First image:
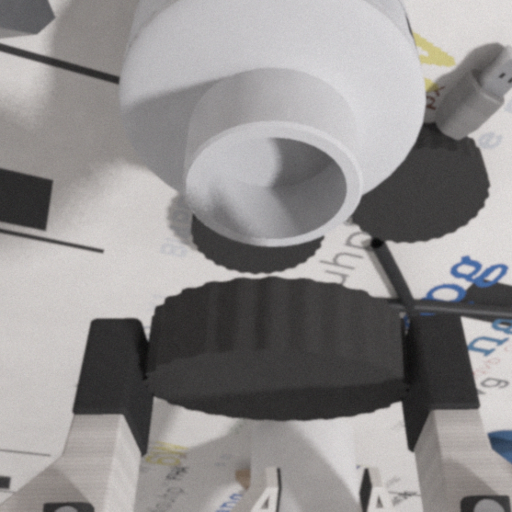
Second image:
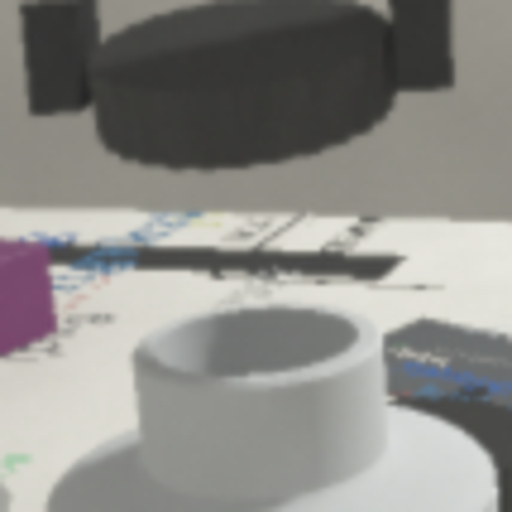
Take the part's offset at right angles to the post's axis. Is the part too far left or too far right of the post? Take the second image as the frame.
right

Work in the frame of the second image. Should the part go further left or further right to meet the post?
left

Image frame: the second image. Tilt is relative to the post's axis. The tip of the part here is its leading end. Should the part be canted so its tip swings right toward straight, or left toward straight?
Left

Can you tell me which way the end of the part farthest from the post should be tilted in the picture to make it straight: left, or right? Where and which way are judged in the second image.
Right

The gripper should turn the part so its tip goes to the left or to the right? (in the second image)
So the tip goes to the left.

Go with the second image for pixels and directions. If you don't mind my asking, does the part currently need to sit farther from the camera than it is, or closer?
closer

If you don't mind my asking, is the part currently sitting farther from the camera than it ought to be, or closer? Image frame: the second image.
farther

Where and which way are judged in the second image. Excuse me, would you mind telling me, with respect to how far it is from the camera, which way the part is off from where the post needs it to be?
Too far from the camera

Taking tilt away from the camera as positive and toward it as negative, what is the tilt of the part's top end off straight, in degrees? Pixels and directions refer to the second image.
-10°

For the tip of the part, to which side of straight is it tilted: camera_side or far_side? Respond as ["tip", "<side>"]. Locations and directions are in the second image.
["tip", "far_side"]

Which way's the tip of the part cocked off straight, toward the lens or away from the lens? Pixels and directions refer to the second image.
Away
